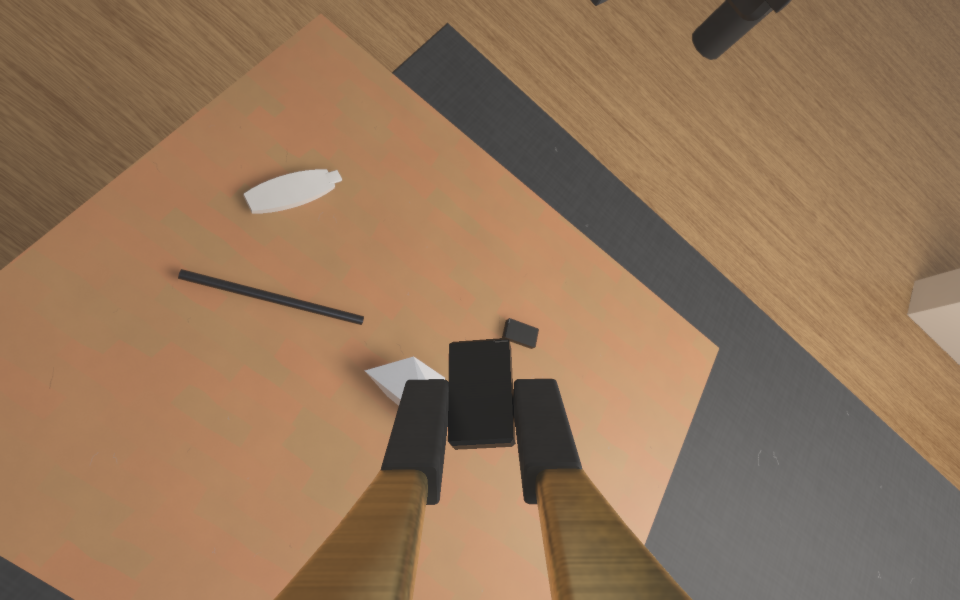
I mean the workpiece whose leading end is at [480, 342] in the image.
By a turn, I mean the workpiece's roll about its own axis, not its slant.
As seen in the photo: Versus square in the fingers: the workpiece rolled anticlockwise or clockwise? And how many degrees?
8° anticlockwise
